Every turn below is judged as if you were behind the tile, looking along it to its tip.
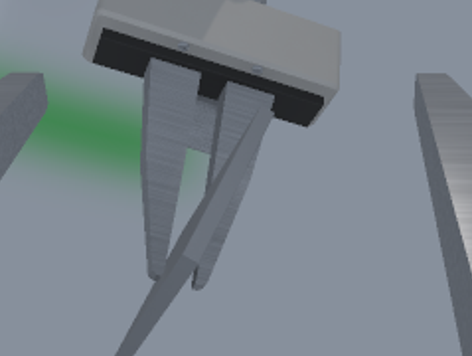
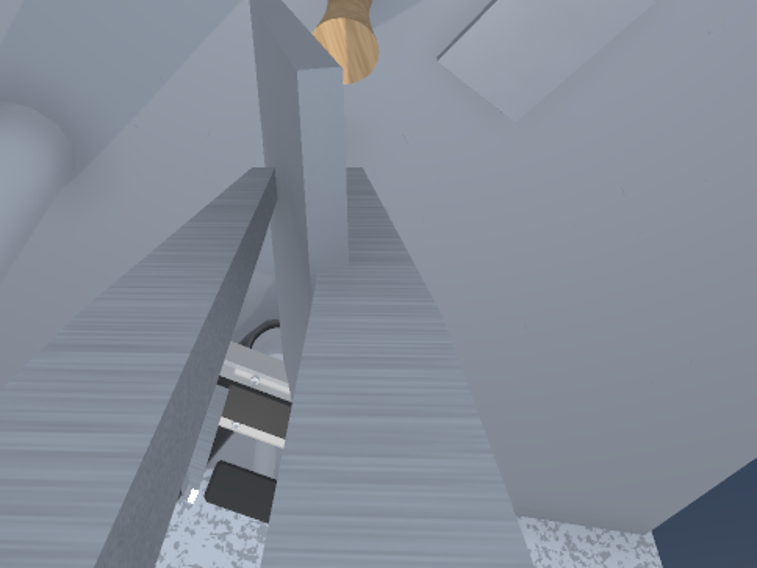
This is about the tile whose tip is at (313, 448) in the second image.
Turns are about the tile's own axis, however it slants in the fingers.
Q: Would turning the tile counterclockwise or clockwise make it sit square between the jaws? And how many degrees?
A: 17 degrees clockwise
